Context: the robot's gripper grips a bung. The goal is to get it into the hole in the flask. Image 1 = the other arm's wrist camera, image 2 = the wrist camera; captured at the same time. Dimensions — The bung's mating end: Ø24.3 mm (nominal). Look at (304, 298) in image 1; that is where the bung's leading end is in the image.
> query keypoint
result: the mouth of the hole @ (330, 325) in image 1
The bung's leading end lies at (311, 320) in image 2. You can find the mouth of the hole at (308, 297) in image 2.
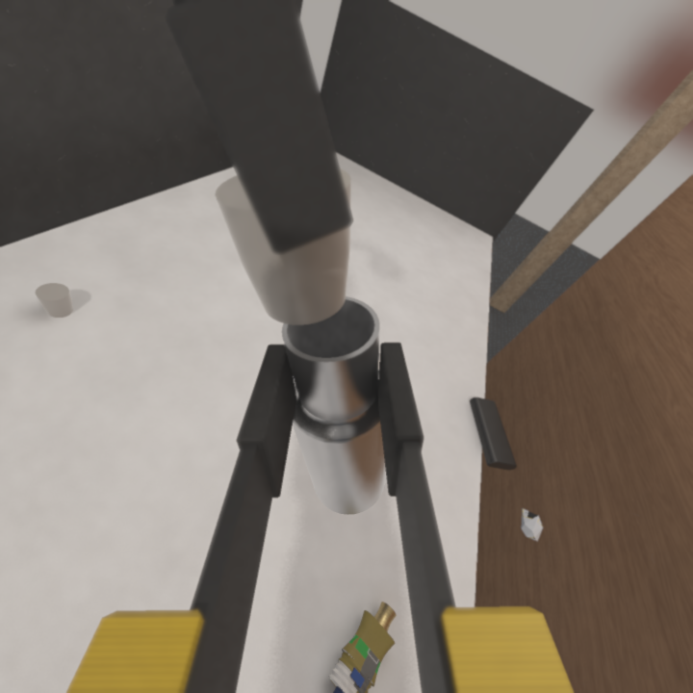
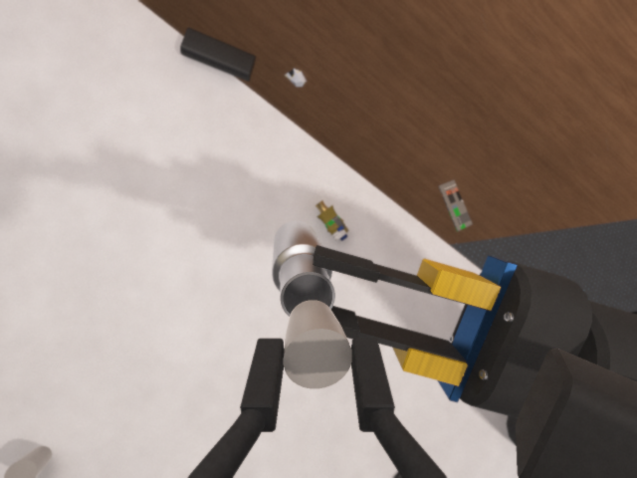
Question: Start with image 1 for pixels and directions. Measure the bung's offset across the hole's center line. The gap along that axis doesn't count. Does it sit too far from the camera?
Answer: No.
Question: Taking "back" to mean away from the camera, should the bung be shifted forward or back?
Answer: back
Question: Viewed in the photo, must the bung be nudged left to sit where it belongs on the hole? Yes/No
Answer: No
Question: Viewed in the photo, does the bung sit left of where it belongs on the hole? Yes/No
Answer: Yes
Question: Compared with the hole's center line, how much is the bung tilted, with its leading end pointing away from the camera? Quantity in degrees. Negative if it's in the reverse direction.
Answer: -1
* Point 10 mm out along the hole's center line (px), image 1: (327, 296)
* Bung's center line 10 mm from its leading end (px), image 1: (298, 262)
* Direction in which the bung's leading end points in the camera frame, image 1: [0.06, 0.71, 0.70]
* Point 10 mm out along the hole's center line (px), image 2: (310, 307)
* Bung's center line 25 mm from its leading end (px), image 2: (317, 356)
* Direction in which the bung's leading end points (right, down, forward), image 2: [-0.12, -0.25, 0.96]
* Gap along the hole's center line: 11.2 mm
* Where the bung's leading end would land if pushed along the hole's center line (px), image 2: (308, 308)
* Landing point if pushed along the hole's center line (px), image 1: (310, 330)
